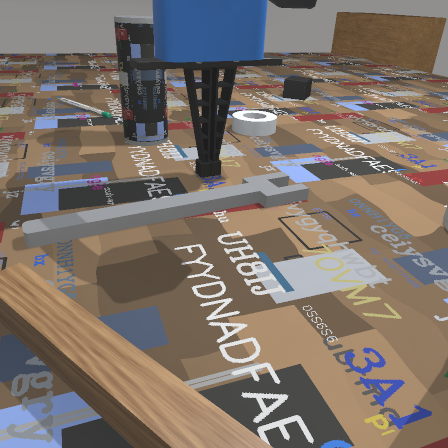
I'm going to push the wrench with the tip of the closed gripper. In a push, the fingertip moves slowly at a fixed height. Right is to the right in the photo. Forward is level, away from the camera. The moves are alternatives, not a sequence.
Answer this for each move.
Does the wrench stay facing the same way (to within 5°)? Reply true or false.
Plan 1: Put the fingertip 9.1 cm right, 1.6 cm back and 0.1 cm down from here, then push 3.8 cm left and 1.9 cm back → true
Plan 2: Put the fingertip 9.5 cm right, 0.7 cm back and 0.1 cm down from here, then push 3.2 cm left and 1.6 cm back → true
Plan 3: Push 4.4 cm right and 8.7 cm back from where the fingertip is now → false
